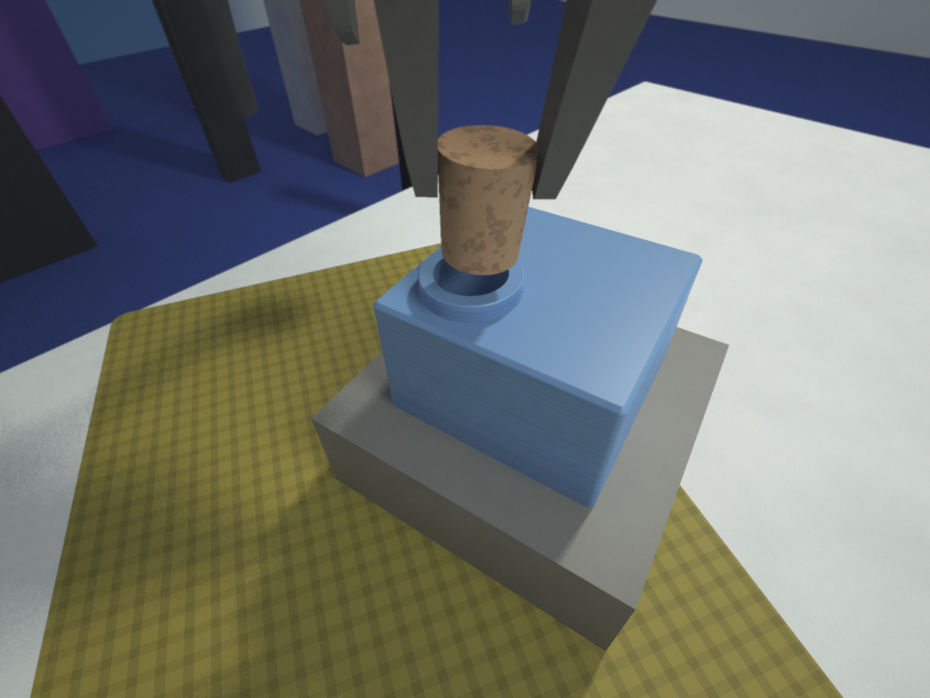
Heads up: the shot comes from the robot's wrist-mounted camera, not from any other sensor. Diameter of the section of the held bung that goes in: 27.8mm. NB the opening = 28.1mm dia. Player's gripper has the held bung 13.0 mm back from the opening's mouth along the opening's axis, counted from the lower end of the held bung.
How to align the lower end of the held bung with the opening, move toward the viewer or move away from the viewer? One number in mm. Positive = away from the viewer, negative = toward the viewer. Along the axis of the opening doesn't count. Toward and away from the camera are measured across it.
6
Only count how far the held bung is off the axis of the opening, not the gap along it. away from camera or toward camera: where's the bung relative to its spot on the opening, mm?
toward camera, 6 mm
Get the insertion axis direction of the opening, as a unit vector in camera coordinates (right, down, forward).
[0.02, 0.71, 0.71]
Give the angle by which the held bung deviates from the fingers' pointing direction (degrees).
19 deg
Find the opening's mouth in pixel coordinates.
(470, 272)
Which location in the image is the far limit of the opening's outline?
(471, 250)
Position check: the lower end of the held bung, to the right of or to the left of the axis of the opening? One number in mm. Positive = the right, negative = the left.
3
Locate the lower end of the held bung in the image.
(480, 251)
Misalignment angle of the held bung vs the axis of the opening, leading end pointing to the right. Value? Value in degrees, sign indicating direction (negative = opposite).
-4
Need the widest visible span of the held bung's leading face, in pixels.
77 px
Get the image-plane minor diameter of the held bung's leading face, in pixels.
44 px
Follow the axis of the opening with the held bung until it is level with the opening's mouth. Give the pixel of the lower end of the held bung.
(479, 282)
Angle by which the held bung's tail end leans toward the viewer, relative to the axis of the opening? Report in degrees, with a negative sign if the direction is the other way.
1
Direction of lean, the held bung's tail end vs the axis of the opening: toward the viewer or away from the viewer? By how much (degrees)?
toward, 1 deg
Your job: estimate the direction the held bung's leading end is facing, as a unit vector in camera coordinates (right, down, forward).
[-0.04, 0.70, 0.72]
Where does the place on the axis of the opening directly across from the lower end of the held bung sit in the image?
(470, 241)
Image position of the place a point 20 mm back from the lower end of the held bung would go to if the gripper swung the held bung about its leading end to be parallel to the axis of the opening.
(480, 196)
